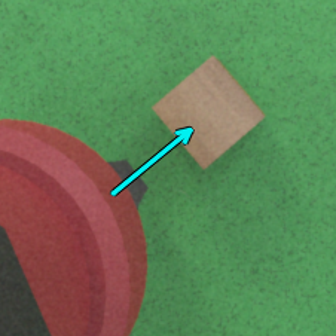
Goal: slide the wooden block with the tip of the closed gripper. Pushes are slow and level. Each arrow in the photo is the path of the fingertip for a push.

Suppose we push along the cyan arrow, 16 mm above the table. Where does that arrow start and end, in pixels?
From [113, 193] to [190, 130]

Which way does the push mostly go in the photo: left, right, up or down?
right

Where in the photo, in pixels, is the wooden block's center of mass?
[211, 111]

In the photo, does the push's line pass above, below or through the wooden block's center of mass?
Through it

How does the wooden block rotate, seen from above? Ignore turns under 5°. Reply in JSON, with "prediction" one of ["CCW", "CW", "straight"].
{"prediction": "straight"}
